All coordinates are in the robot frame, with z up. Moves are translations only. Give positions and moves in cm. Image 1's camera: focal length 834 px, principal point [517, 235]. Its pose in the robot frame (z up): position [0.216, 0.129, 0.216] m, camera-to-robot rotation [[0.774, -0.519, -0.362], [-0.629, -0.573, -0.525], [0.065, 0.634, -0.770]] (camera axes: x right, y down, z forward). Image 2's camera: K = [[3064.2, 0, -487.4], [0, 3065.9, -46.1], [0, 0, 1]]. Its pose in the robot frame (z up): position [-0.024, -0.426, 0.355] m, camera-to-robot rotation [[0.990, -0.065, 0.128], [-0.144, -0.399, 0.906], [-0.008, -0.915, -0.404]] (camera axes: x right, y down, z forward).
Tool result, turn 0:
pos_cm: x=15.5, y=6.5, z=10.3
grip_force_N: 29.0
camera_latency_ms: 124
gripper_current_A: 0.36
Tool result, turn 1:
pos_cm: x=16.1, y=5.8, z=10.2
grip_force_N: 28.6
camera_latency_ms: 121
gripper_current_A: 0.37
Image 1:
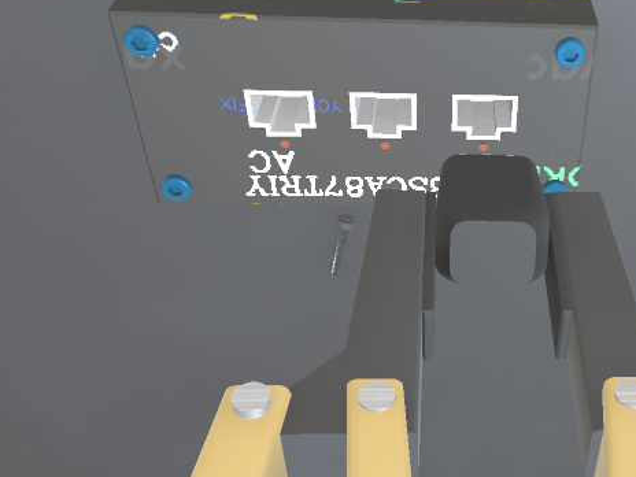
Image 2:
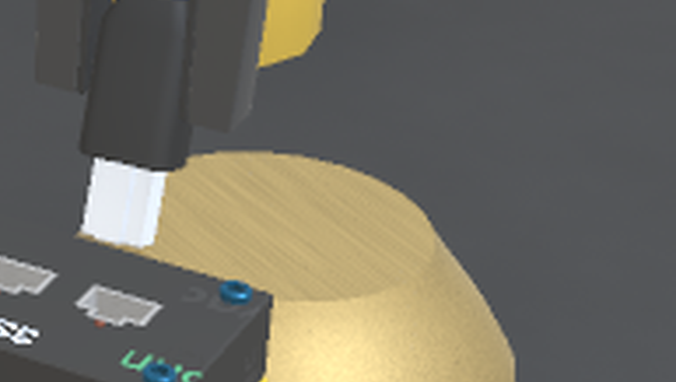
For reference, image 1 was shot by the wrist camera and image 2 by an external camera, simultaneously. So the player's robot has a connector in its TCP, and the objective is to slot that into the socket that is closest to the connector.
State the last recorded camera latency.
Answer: 121 ms
